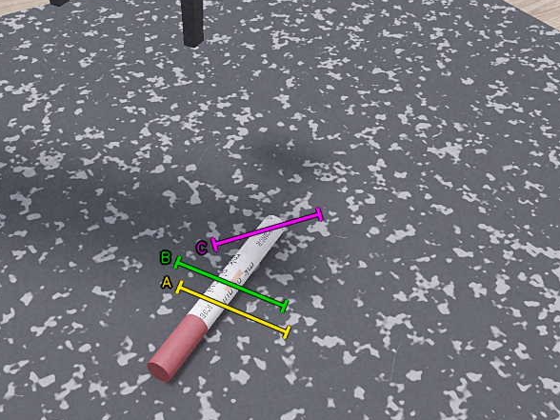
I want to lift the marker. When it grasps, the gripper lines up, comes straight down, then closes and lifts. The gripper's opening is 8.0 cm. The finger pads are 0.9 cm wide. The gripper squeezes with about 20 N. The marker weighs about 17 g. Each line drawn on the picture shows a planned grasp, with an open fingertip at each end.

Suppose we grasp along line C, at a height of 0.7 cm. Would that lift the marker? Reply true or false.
false
